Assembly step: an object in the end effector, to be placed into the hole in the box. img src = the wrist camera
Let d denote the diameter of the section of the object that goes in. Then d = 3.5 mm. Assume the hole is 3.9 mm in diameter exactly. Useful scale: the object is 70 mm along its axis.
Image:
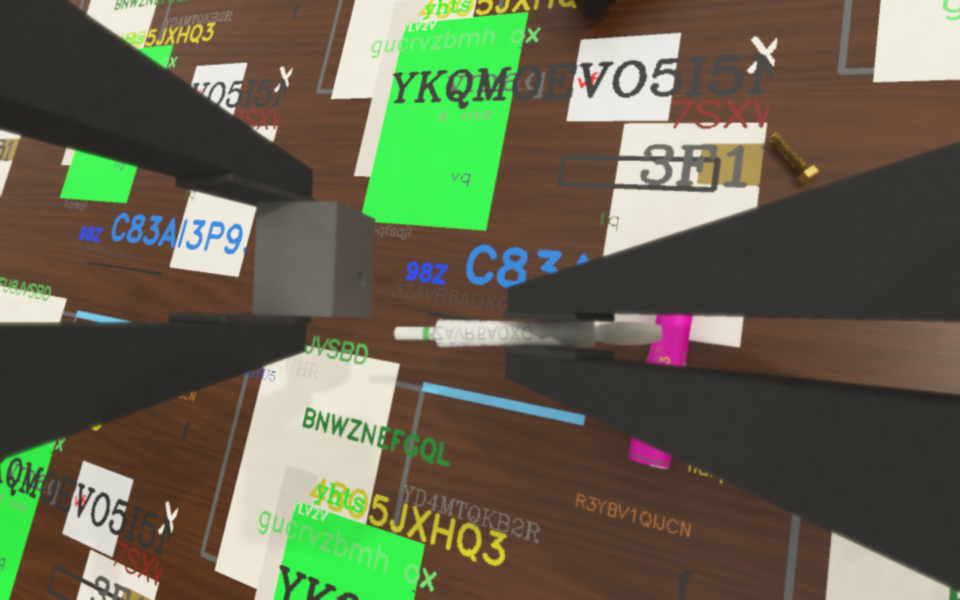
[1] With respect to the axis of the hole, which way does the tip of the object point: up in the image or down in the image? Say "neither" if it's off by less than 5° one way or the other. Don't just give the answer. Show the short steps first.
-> Tip at [396, 333]
50 mm back along its center line: [579, 333]
If it were straight, that would be at [580, 341]
The difference has a component of 8.4 px up in the image
At about 3.9 px/mm, that's 8.4 / 3.9 = 2.2 mm
Its rear end leans asin(2.2 / 50) = 3° that way, so its tip points down in the image
Answer: neither

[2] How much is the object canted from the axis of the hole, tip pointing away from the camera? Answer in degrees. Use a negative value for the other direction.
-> 1

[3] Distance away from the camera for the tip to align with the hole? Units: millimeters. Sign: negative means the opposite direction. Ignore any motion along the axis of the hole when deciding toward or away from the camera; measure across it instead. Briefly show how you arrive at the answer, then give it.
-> Tip at [396, 333], hole at [360, 280]
Gap along the axis ≈ 0.2 mm
Pushed straight in, it lands at [396, 333]
Its miss has a component of 36.9 px farther from the camera
Scale that way ≈ 1.54 px/mm
Offset = 36.9 / 1.54 = 24.0 mm
Answer: -24.0
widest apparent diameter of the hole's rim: 17 px
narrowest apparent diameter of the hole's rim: 7 px
